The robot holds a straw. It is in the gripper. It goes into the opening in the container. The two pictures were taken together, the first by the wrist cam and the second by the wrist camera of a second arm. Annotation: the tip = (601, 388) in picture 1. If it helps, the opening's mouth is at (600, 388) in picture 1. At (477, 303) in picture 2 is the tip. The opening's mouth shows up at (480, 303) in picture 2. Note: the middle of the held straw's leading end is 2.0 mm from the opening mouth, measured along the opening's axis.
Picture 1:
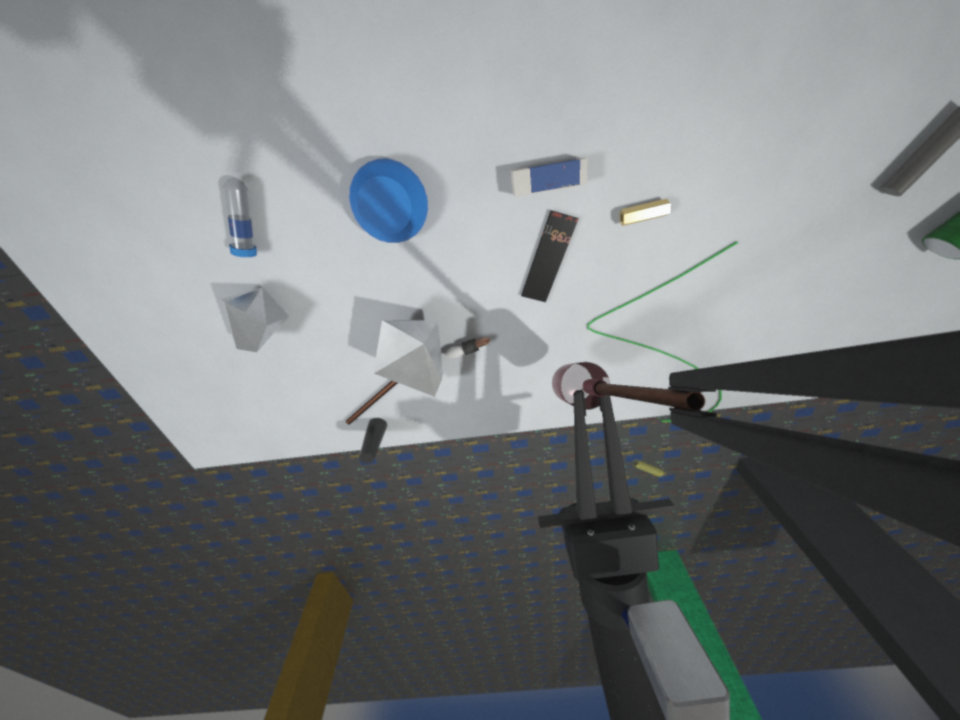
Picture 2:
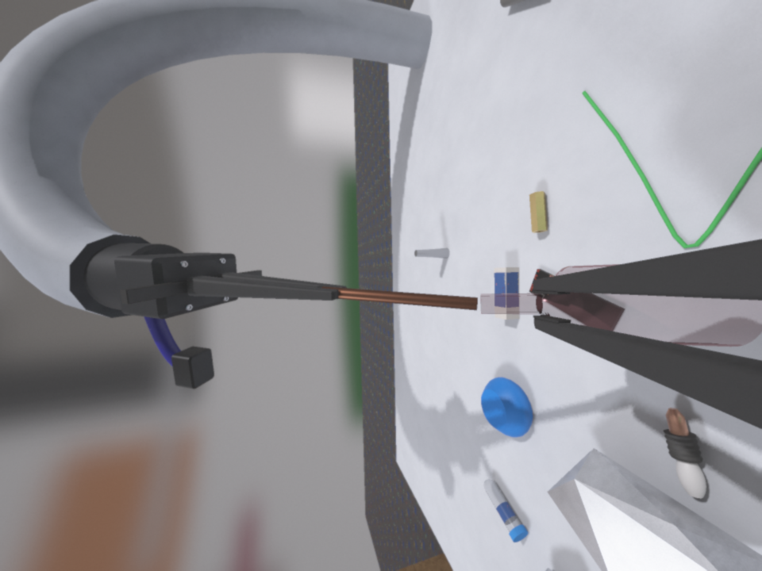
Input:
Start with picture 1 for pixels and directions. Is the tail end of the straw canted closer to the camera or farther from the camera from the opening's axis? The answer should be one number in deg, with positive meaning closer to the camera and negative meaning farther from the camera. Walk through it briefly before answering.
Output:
If it were straight, the straw would be seen about 15° from end-on
It's seen about 20° from end-on
Its tail end leans 20 - 15 = 5° farther from the camera, so its tip points closer to the camera
Answer: -5

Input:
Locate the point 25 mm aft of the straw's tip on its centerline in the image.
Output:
(615, 390)

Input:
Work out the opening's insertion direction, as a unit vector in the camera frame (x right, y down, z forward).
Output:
[0.08, 0.03, 1.00]

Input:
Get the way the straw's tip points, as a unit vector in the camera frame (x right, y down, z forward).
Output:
[-0.01, 0.04, 1.00]

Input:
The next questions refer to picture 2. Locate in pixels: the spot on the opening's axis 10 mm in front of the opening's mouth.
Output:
(463, 304)

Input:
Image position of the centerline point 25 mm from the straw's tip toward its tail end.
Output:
(434, 300)

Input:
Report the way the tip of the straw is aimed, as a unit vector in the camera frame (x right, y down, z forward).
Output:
[0.96, 0.06, -0.29]

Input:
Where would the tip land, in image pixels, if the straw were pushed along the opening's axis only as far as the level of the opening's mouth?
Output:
(480, 303)

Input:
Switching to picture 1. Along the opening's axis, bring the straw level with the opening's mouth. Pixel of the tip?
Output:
(600, 388)

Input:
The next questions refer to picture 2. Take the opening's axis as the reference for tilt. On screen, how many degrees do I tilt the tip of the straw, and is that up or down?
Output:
5°, up
